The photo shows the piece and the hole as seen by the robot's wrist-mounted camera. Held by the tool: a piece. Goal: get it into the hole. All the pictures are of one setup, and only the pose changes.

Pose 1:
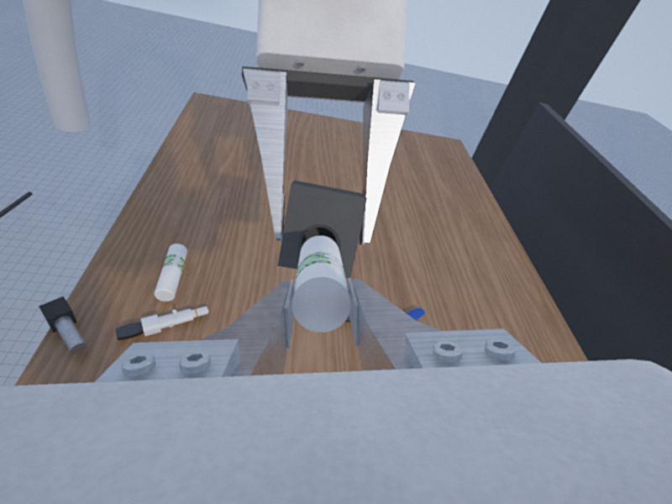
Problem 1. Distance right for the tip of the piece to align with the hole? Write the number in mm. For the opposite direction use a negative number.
-0.3

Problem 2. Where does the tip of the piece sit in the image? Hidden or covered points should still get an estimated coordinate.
(320, 254)

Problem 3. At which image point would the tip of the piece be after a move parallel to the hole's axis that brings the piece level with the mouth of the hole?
(319, 245)

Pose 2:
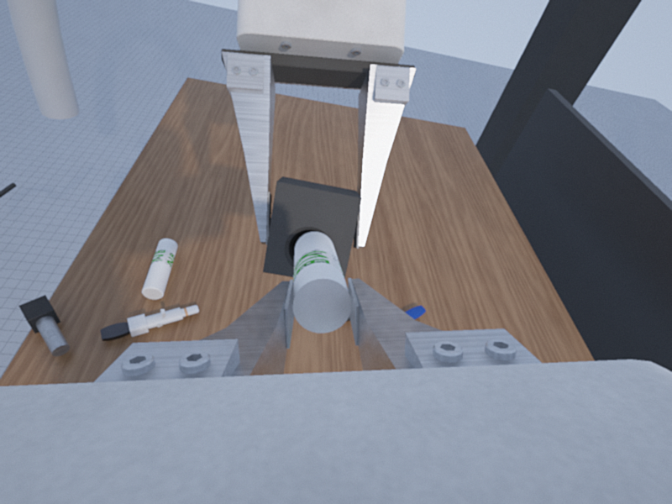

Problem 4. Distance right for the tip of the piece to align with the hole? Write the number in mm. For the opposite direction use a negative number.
-3.0

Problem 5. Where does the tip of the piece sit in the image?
(314, 250)

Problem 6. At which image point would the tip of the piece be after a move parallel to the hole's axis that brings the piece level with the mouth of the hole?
(314, 249)

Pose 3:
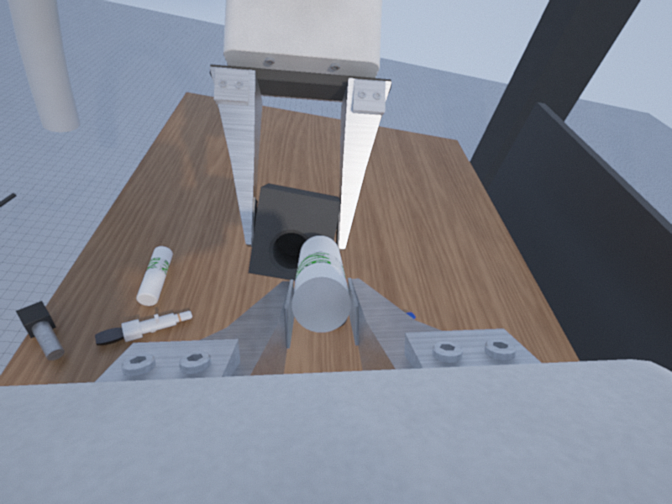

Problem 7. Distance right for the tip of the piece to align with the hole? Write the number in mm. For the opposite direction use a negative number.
-15.6

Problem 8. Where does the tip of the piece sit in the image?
(320, 254)

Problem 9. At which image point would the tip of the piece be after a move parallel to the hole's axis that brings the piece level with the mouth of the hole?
(319, 249)

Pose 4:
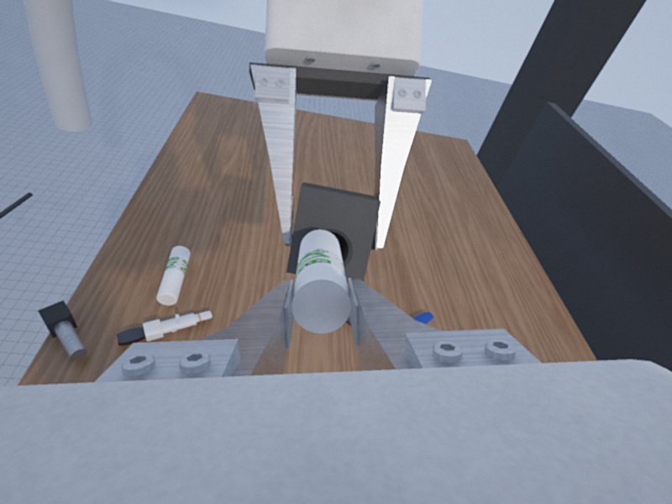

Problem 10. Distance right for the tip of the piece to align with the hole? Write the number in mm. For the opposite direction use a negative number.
5.5

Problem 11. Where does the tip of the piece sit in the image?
(319, 248)

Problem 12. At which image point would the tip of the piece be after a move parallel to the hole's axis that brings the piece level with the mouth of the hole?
(319, 244)

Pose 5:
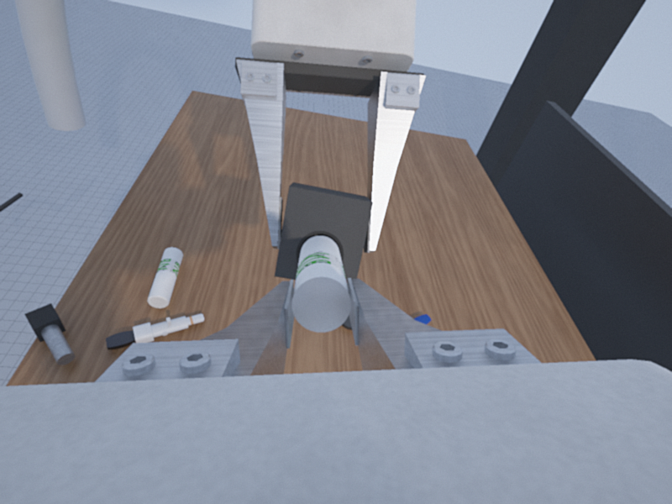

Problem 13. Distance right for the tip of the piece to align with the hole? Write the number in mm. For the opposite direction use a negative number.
0.0

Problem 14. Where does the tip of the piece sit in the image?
(320, 254)

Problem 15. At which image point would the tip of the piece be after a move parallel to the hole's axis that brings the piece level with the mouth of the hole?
(320, 254)

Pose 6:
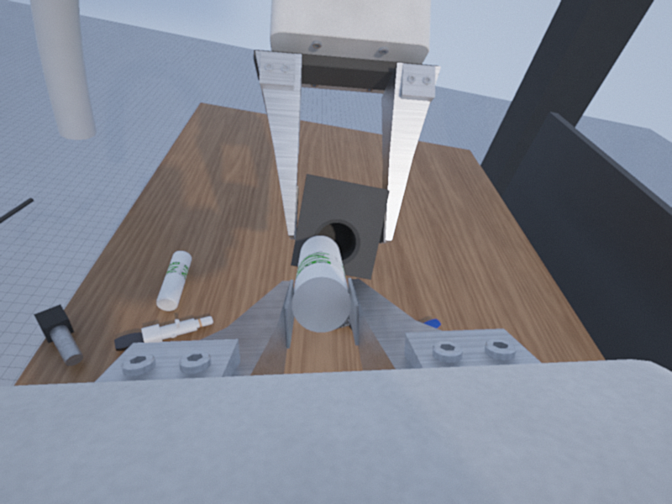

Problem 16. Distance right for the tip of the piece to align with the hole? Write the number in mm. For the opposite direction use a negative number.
8.6

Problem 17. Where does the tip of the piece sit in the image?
(320, 254)

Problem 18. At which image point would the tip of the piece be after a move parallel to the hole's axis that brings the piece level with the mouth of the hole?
(320, 254)

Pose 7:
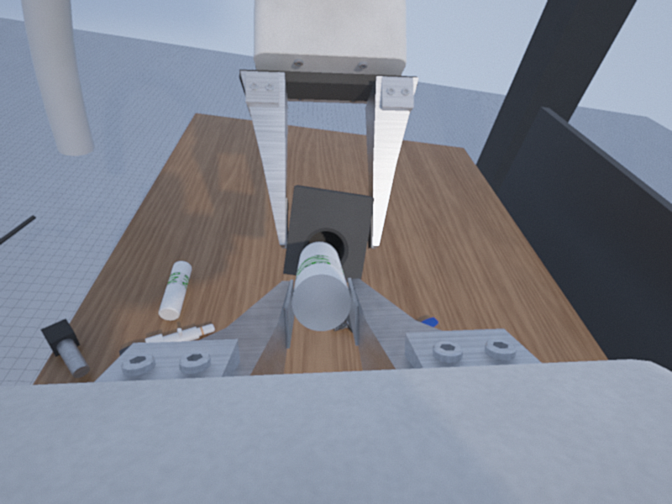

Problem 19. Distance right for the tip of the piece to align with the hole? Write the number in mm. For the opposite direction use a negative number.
3.7

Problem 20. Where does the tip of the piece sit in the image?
(319, 260)

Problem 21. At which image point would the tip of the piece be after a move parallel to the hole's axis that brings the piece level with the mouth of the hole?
(319, 257)

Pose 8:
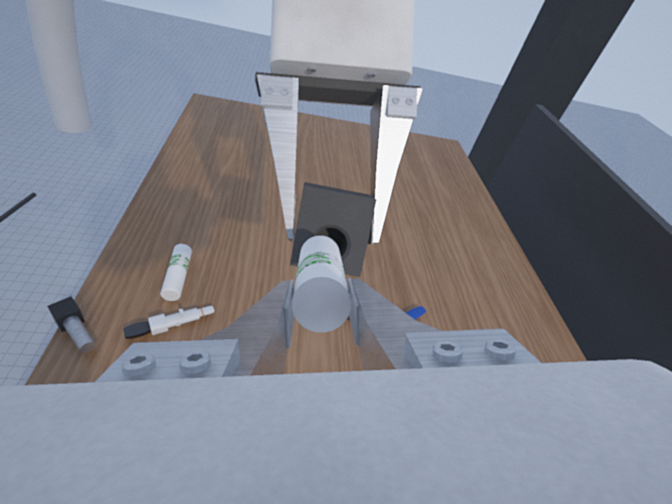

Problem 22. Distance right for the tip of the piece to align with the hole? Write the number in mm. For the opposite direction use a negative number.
6.7

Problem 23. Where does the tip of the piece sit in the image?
(320, 254)

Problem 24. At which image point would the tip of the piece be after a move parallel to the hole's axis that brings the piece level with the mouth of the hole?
(318, 243)
